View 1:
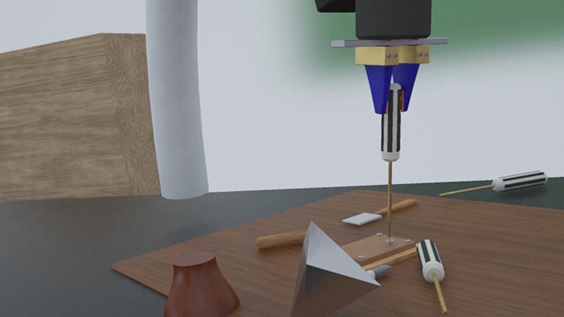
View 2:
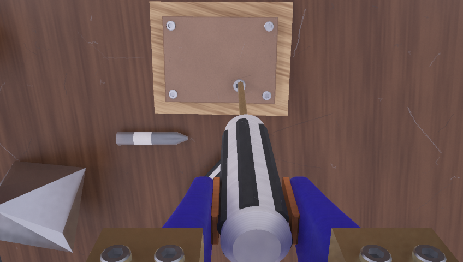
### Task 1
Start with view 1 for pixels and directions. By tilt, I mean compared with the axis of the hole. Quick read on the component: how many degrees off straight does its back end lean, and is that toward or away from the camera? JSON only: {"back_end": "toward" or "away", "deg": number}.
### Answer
{"back_end": "toward", "deg": 3}

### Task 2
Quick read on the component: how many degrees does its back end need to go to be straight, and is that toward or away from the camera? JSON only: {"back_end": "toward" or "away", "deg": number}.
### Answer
{"back_end": "away", "deg": 3}

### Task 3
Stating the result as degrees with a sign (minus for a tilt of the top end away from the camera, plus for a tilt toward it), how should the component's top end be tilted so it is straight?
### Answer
-3°

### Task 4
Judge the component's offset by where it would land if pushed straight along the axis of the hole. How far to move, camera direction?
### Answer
2 mm toward the camera.

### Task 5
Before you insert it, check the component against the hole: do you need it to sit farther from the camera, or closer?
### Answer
Closer

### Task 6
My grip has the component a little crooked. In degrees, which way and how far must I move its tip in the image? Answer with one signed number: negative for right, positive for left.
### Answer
-7°

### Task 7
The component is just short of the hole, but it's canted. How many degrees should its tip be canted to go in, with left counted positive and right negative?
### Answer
-7°
